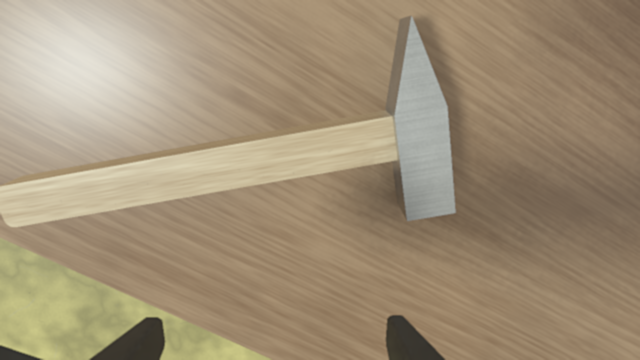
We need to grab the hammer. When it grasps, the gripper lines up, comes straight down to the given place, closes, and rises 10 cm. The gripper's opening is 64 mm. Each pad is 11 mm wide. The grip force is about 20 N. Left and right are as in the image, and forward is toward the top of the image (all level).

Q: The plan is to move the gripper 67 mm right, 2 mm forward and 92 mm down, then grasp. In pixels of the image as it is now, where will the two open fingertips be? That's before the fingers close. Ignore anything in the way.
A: [359, 204] and [484, 204]

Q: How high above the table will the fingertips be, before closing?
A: 7 mm

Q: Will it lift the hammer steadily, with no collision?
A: Yes.
